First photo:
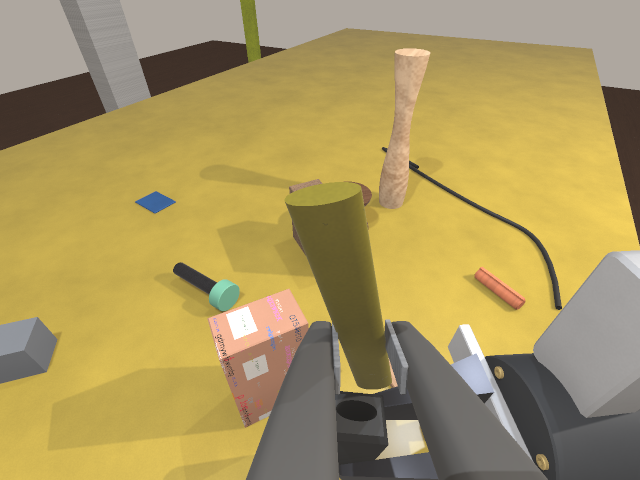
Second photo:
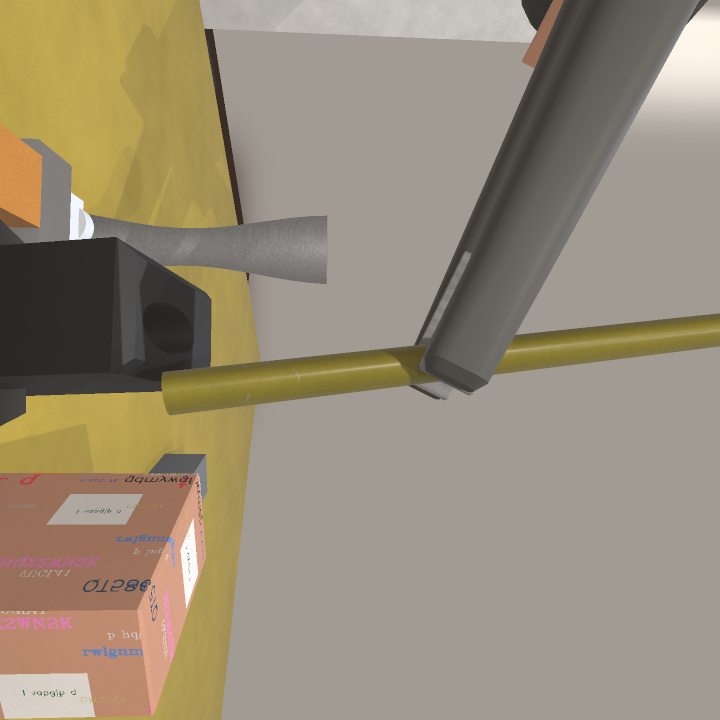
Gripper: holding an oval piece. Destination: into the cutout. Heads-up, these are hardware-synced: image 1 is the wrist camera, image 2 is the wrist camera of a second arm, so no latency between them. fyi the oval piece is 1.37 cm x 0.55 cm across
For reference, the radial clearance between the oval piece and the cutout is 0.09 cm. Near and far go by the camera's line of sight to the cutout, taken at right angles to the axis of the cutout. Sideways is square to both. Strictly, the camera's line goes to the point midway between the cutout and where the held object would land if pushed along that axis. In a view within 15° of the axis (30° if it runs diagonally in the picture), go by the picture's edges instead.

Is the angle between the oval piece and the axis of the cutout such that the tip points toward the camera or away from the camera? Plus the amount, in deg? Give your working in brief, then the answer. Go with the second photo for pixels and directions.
If it were straight, the oval piece would be seen about 63° from end-on
It's seen about 85° from end-on
Its tail end leans 85 - 63 = 22° away from the camera, so its tip points toward the camera
Answer: toward, 22°
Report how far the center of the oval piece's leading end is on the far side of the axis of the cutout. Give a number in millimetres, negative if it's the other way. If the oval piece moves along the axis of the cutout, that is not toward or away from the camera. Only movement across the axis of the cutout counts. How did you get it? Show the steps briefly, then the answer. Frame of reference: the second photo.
The second photo: tip at [167, 394], cutout at [170, 329]
The first photo: tip at [374, 382], cutout at [356, 410]
Let g be the gap along the axis, d the offset away from the second photo's camera, and s the offset downward in the second photo
s ≈ 8.8 mm
In the second photo it looks -1.0 mm out along the axis: 0.9 g + 0.44 d - 0.03 s = -1.0
In the first photo it looks 12.0 mm out along the axis: 0.44 g - 0.6 d + 0.67 s = 12.0
Solving: g = 3.1 mm, d = -7.9 mm
Answer: -7.9
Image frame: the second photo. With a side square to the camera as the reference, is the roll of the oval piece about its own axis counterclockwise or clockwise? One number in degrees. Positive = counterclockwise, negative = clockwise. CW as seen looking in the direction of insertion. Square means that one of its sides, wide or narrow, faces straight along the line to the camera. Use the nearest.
-5
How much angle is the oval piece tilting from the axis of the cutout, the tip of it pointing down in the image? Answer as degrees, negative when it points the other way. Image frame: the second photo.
4
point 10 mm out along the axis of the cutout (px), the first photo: [363, 399]
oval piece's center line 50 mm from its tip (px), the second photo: [511, 354]
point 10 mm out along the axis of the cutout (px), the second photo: [237, 326]
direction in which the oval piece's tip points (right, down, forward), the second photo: [-0.96, 0.11, -0.26]
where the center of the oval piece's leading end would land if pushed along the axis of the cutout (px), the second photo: [145, 394]
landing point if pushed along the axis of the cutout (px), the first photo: [371, 385]
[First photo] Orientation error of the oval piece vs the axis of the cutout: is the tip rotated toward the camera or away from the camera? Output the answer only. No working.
away
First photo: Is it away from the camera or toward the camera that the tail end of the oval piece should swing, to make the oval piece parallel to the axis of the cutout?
away
